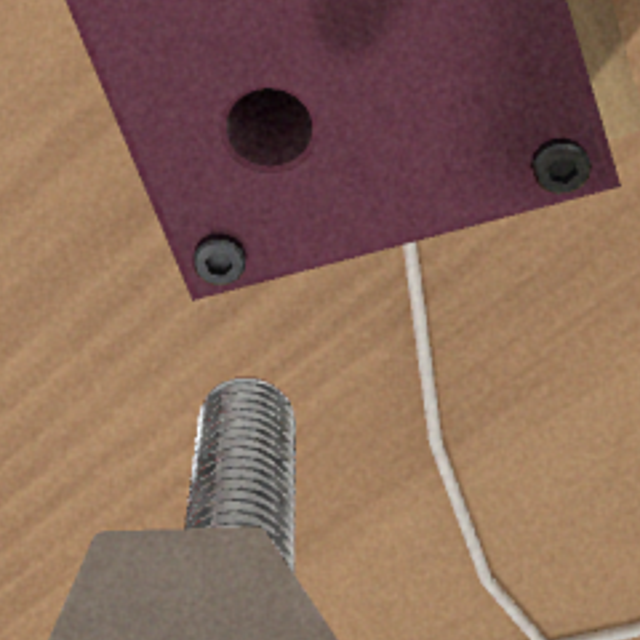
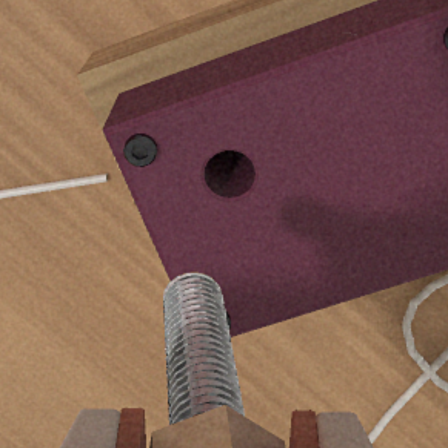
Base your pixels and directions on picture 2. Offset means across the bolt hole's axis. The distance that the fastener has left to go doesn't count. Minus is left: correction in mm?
5.0 mm

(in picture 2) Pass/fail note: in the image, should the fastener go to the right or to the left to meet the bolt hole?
To the right

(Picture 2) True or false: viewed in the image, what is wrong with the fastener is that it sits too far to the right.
False

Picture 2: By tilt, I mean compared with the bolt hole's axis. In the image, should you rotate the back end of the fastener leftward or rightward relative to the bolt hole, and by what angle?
Leftward, 6°
